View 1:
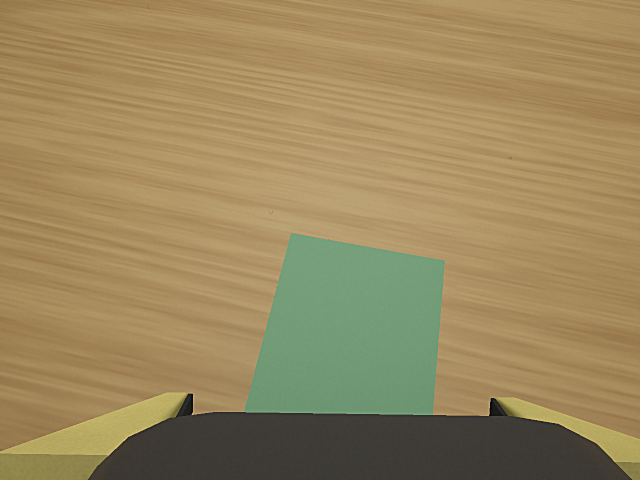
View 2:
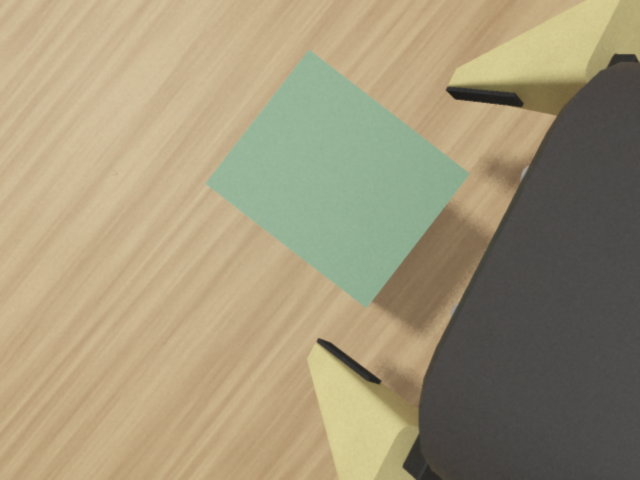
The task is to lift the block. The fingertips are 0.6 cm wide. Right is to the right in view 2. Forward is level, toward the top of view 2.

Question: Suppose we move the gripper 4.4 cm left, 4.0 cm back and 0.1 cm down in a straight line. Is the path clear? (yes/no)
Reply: no
